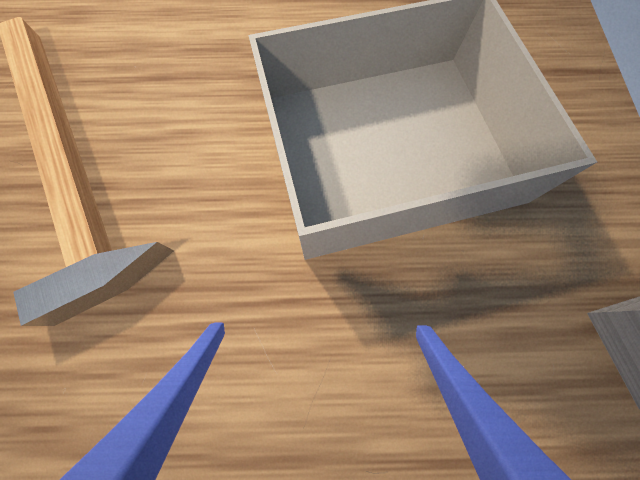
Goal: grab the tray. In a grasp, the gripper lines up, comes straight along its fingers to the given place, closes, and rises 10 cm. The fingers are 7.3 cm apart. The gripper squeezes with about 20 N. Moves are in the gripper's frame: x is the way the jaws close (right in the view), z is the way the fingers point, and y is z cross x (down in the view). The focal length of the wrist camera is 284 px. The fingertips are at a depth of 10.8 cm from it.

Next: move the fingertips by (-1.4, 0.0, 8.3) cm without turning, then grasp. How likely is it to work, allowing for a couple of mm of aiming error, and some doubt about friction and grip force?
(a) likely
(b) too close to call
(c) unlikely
c

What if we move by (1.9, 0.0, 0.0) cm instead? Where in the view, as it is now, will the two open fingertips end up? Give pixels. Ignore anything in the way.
(274, 329) and (466, 331)

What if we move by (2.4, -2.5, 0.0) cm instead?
(285, 270) and (491, 272)
